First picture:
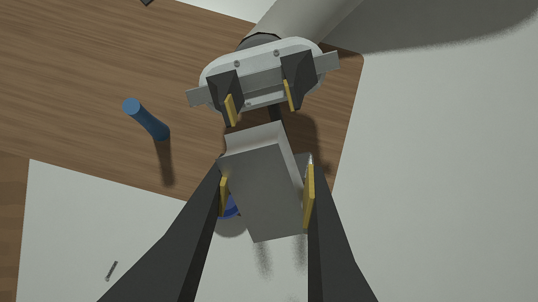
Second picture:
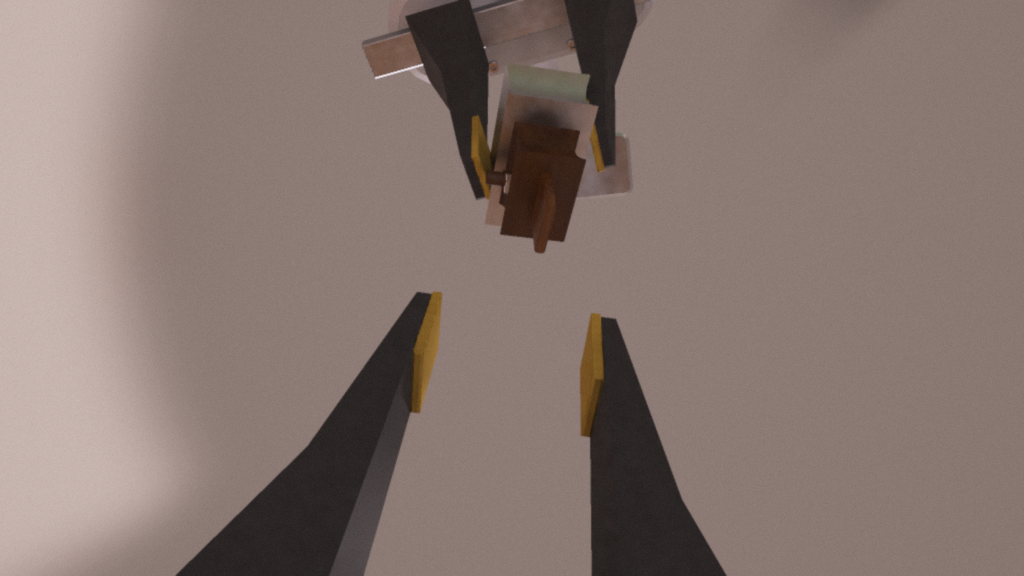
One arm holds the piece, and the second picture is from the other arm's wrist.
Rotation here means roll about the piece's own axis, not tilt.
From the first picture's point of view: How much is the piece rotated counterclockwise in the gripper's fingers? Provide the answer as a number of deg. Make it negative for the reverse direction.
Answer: 25
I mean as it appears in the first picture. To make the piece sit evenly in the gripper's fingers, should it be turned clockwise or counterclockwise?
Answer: clockwise
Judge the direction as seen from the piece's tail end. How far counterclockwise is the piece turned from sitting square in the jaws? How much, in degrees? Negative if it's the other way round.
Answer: 25
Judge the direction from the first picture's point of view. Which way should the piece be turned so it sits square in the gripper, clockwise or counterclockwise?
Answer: clockwise
